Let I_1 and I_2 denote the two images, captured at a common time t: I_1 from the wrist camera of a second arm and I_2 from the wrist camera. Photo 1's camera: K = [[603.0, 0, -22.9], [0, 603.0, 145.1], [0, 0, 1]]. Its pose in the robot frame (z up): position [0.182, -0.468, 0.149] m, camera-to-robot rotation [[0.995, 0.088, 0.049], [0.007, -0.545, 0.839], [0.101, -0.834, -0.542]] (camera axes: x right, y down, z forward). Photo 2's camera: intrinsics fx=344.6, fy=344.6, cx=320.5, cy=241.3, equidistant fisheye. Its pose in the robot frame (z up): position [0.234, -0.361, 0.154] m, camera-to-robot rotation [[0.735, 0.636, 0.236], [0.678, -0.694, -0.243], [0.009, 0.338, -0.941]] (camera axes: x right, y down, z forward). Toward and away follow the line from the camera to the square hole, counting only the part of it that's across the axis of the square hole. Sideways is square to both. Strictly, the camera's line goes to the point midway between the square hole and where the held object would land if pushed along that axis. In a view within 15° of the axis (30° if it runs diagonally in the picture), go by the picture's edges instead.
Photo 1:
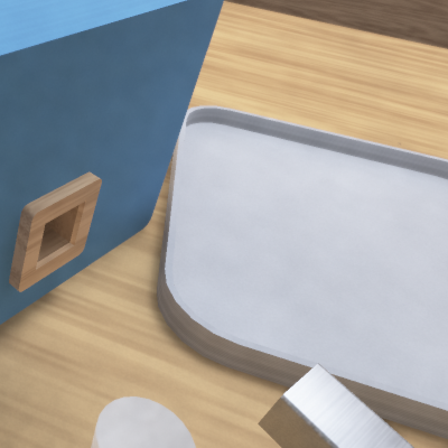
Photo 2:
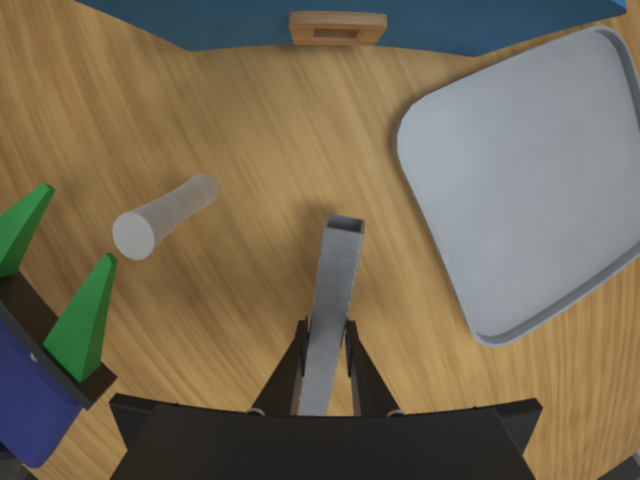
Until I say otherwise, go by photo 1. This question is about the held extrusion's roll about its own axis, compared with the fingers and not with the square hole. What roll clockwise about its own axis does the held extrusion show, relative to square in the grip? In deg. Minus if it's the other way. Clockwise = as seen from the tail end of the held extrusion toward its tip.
-7

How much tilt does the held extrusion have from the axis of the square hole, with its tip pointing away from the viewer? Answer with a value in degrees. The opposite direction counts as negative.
0

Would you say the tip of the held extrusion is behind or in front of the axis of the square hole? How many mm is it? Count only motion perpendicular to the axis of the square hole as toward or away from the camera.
behind, 4.2 mm

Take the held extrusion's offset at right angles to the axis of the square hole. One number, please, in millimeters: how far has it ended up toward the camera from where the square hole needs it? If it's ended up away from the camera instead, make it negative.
-4.2 mm

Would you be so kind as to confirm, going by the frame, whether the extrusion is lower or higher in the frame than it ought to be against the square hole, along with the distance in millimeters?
Higher, 1.7 mm

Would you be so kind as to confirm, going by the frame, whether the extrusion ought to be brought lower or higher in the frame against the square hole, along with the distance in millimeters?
Lower, 1.7 mm

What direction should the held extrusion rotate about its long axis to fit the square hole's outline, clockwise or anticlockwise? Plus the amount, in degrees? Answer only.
clockwise, 8°

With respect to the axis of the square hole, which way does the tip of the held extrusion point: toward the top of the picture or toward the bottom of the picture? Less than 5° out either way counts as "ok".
up

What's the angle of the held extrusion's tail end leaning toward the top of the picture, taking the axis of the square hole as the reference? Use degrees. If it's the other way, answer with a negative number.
-9

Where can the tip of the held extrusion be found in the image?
x=287, y=393

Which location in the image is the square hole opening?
x=60, y=235

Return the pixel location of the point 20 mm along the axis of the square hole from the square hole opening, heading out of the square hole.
x=114, y=275

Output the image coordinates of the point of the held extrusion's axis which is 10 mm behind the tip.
x=326, y=430

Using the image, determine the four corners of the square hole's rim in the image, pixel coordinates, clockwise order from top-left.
x=47, y=225, x=82, y=205, x=72, y=244, x=38, y=265

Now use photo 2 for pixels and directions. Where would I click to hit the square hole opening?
x=335, y=35

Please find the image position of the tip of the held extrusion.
x=344, y=223

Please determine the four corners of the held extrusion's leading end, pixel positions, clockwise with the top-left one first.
x=327, y=213, x=365, y=219, x=364, y=234, x=322, y=227

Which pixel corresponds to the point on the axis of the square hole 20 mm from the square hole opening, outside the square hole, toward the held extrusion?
x=335, y=90

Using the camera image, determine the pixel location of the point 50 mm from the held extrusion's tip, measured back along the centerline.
x=327, y=327

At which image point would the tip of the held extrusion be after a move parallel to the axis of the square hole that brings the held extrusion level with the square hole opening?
x=347, y=37

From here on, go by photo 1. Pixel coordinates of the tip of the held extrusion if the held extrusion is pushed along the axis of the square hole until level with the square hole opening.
x=68, y=234

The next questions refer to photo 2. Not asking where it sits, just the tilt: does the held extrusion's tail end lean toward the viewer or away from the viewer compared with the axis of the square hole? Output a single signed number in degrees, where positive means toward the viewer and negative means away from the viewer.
-6

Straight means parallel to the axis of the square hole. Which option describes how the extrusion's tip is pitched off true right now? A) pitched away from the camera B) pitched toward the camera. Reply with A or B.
B

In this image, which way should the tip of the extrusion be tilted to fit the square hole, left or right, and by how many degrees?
Left, 7 degrees

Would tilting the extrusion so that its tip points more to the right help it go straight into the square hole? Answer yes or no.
no
